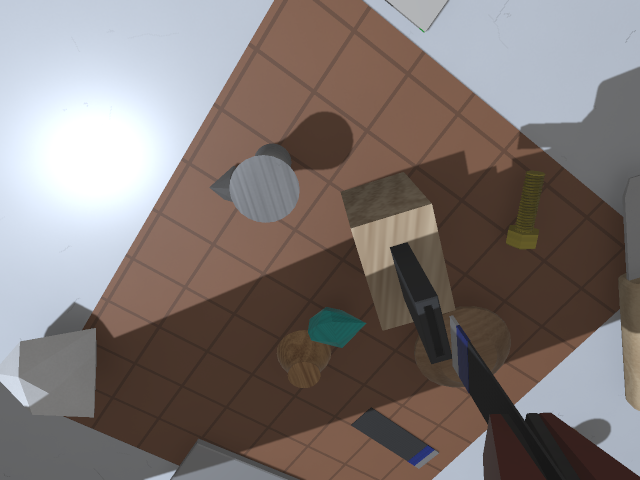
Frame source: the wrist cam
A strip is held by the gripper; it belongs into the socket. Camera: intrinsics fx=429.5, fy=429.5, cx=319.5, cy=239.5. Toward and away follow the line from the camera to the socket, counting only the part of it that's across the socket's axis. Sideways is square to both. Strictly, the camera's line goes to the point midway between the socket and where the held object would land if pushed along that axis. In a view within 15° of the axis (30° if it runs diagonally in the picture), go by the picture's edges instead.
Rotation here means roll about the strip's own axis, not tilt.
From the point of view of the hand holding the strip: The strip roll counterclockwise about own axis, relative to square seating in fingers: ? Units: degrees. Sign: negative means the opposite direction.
9.4
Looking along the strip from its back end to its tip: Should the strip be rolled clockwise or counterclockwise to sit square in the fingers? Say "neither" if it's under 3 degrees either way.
Clockwise
